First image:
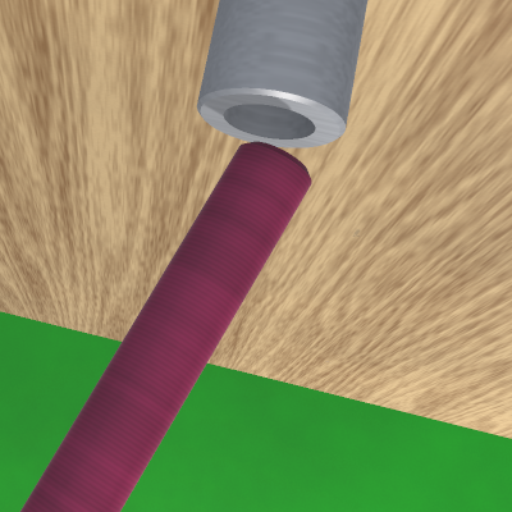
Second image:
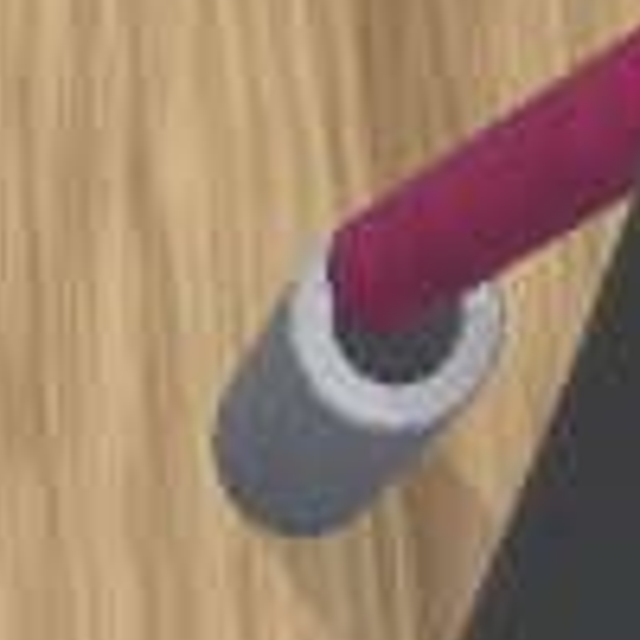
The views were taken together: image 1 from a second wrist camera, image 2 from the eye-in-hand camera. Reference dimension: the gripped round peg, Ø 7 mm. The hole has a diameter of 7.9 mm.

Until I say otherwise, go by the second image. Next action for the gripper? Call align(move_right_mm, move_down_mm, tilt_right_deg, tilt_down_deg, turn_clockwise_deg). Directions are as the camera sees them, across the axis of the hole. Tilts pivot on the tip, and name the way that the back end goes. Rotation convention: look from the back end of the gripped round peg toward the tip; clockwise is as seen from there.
align(1.9, 1.6, -17, 5, 0)
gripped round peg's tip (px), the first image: [278, 159]
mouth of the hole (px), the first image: [268, 122]
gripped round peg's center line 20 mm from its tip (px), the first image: [166, 347]
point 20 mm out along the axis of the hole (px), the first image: [226, 338]
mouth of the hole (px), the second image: [398, 313]
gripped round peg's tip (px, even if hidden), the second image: [375, 274]
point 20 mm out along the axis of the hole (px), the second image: [455, 237]
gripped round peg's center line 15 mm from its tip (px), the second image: [495, 199]
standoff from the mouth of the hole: 2.6 mm
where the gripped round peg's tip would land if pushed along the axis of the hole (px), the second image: [368, 284]
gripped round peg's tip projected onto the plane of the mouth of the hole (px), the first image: [283, 132]
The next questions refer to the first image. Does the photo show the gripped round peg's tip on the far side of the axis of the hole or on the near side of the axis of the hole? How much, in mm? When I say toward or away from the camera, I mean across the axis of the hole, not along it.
far side, 2.0 mm
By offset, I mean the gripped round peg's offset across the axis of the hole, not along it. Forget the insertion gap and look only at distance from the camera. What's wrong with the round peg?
Too far from the camera.
